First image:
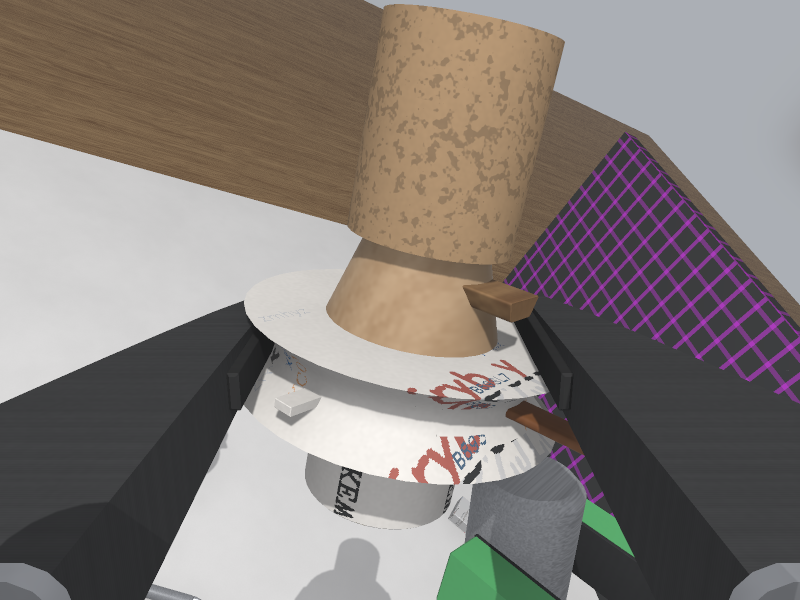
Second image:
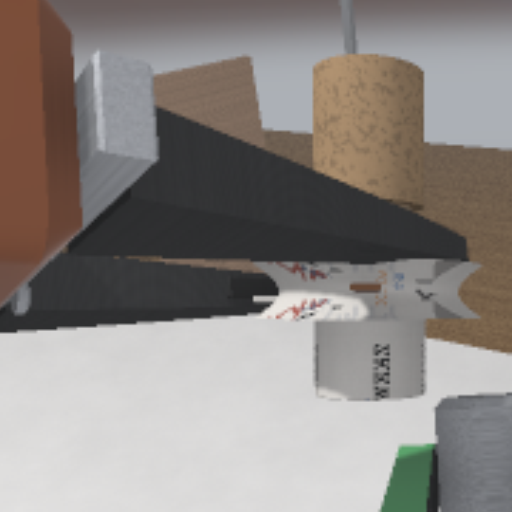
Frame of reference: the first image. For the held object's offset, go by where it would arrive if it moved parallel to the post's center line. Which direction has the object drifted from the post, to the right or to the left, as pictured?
It has drifted to the left.

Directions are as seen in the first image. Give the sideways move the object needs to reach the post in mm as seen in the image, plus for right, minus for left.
+27 mm

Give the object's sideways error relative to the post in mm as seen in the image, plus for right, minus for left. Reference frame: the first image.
-27 mm

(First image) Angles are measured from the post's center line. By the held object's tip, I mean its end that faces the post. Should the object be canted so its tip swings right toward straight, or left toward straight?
Right

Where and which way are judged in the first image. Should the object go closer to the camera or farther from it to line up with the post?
Farther

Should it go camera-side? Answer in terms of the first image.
No.
